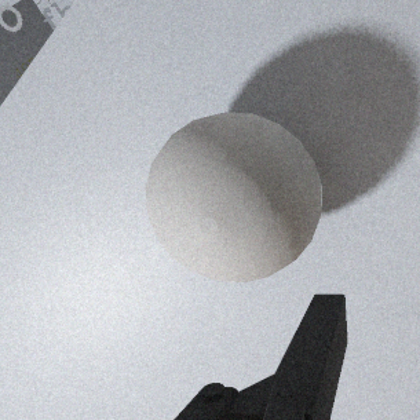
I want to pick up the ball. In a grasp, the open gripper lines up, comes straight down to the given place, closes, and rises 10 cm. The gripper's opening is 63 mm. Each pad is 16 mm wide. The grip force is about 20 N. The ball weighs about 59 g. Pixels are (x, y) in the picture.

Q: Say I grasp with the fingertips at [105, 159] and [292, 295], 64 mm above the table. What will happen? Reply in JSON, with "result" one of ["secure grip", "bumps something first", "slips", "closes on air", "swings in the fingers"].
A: {"result": "closes on air"}
